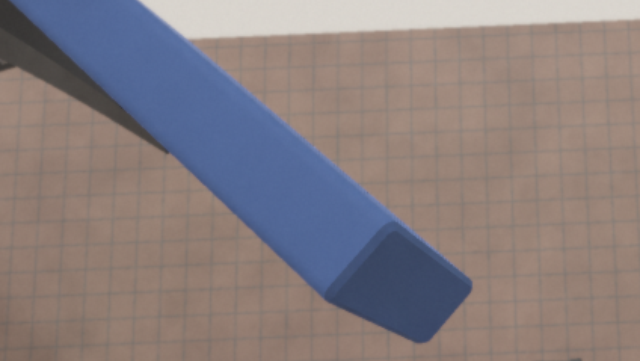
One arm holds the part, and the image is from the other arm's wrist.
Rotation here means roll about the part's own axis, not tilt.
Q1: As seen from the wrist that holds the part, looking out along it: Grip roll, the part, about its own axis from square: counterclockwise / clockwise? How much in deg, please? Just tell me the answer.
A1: 28 degrees clockwise
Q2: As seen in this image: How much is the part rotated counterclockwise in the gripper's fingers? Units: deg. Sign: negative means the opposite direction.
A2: 28
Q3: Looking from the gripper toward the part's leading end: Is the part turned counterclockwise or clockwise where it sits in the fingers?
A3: Clockwise
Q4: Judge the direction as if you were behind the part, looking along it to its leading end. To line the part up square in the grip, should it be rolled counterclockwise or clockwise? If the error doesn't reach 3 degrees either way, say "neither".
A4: Counterclockwise
